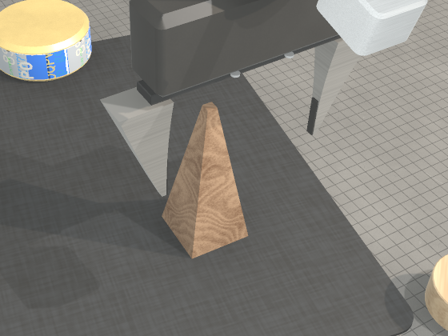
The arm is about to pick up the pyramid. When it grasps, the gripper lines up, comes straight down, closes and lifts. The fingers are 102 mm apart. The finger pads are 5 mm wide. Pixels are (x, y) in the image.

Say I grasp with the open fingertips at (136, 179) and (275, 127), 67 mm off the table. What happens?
It's held firmly, and lifts cleanly.
